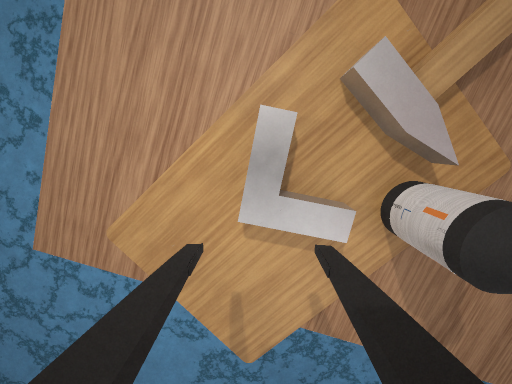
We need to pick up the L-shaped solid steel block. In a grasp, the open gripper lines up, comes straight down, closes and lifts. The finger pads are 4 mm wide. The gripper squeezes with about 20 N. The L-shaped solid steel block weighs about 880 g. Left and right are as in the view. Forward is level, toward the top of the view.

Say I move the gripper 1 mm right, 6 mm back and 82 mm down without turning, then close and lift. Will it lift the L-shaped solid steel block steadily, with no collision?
No

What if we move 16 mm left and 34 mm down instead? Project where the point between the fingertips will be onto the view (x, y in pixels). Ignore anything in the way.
(234, 224)

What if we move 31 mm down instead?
(258, 226)
